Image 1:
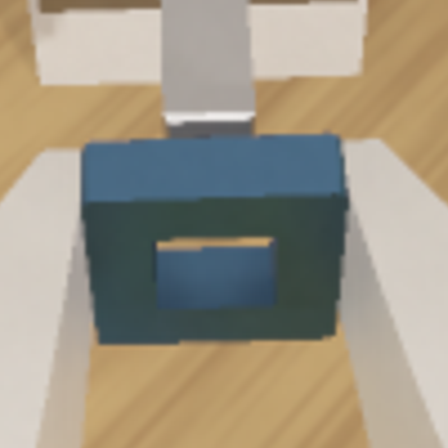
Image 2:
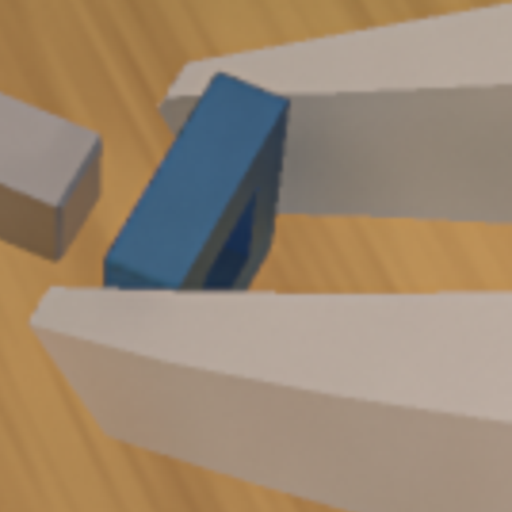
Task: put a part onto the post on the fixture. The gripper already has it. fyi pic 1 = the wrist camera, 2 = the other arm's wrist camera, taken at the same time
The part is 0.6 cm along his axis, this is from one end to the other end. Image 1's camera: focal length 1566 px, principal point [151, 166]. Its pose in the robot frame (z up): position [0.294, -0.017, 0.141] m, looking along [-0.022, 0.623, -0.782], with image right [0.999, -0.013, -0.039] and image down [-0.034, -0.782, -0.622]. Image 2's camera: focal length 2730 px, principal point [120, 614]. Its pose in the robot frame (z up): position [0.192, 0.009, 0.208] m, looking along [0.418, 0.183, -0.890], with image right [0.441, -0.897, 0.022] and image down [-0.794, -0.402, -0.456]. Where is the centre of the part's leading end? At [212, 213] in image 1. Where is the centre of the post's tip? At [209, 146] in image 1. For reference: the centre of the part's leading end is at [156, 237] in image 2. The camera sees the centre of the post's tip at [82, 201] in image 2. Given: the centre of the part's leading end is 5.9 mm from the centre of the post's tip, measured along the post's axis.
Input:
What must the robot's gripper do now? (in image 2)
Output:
It's lined up and straight, so slide it straight on.
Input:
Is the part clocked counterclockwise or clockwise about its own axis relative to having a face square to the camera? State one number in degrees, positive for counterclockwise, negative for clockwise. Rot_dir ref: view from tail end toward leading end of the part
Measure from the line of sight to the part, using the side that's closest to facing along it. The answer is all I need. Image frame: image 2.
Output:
-33
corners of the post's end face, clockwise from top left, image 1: [168, 122], [250, 119], [249, 170], [171, 172]
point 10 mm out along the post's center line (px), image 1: [214, 253]
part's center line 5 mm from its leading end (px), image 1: [215, 267]
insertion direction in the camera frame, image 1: [-0.01, -0.78, 0.62]
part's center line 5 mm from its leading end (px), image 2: [219, 264]
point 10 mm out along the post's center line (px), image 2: [209, 254]
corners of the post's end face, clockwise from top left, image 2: [102, 144], [101, 195], [63, 257], [63, 207]
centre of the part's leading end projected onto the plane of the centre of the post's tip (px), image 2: [82, 206]
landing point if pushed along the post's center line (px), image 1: [209, 151]
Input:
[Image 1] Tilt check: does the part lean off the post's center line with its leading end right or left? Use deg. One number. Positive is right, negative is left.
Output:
0
